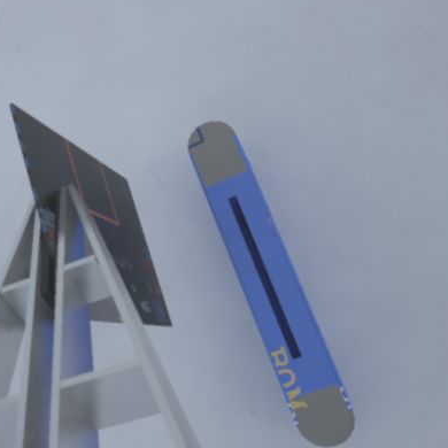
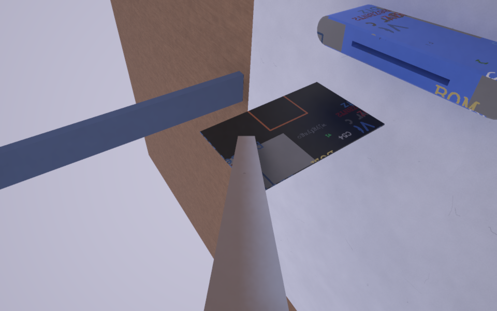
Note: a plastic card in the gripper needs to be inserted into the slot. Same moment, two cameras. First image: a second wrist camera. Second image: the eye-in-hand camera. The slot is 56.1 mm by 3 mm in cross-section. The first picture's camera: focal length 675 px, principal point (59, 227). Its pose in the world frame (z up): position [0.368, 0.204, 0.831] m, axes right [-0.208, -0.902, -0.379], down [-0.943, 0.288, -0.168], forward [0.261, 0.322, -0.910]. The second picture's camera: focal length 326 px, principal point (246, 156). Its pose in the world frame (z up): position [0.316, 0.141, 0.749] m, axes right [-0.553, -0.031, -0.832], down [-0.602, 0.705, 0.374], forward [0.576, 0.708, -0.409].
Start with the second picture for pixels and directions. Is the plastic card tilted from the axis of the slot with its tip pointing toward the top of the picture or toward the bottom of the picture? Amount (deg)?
2 deg up
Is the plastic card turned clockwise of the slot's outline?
Yes.
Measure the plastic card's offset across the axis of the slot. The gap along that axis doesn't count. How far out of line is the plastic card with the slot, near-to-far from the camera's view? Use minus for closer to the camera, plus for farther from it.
+37 mm
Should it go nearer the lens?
Yes
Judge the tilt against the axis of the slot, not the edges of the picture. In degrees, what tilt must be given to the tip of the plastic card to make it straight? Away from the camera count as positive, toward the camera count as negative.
+2°
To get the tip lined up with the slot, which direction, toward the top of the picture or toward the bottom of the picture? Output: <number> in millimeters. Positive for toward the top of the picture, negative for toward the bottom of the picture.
+11
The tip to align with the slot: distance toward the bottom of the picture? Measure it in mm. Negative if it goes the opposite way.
-11
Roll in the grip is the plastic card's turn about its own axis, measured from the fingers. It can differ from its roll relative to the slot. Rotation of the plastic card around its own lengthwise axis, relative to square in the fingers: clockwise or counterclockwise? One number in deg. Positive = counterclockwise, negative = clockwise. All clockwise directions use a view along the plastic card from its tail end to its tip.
0
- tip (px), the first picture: (148, 251)
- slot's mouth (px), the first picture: (263, 274)
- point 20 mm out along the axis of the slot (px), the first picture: (256, 267)
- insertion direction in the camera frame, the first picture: [0.38, 0.17, 0.91]
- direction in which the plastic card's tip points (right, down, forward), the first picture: [0.41, 0.15, 0.90]
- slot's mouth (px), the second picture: (394, 61)
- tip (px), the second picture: (348, 101)
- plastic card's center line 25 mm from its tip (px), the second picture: (316, 116)
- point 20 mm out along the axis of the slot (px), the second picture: (367, 71)
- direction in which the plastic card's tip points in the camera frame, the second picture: [0.83, -0.40, 0.38]
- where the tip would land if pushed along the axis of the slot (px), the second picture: (350, 100)
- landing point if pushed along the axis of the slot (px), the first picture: (149, 251)
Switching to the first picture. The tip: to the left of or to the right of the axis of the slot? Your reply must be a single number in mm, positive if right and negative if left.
-38
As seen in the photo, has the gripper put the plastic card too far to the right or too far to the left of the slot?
It has put it too far to the left.
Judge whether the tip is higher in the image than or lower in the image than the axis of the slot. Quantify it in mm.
10 mm higher
